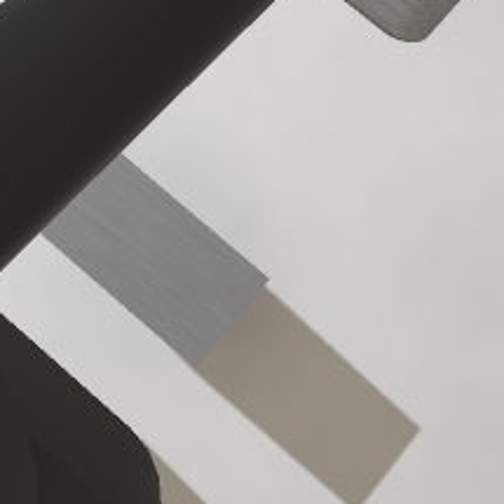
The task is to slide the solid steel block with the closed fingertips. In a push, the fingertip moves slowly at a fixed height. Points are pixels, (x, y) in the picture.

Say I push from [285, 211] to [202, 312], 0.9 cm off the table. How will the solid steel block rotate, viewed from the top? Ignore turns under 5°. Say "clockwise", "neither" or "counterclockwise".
clockwise
